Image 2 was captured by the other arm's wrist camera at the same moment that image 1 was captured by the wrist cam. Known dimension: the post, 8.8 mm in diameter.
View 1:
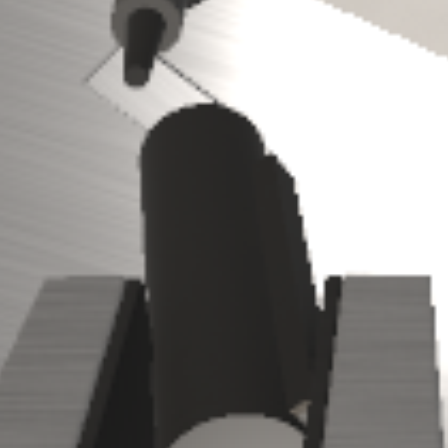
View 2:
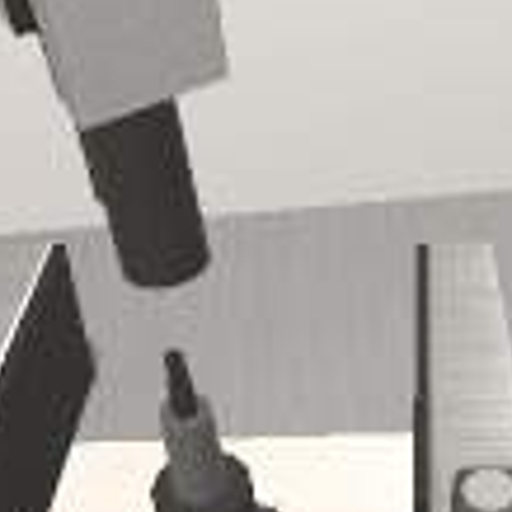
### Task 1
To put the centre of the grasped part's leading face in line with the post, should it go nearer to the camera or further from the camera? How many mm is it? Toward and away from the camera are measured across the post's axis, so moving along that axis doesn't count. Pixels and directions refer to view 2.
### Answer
8.0 mm nearer
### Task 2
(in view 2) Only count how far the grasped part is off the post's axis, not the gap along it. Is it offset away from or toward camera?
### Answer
Away
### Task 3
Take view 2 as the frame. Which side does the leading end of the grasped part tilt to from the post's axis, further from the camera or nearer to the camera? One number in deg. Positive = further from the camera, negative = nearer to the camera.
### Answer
-6.7
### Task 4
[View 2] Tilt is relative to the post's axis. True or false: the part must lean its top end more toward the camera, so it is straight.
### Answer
True
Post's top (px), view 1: (135, 78)
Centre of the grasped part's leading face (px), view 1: (202, 157)
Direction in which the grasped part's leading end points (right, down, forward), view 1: [-0.20, -0.67, 0.72]
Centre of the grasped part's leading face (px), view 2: (167, 266)
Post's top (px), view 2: (173, 354)
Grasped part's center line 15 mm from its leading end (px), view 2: (143, 172)
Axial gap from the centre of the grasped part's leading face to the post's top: 9.8 mm
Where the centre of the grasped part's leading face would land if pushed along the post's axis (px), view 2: (177, 318)
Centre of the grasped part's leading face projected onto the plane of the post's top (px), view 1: (208, 104)
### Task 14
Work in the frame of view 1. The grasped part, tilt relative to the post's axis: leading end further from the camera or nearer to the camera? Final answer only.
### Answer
Further
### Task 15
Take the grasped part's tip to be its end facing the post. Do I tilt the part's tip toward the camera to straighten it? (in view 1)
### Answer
Yes.
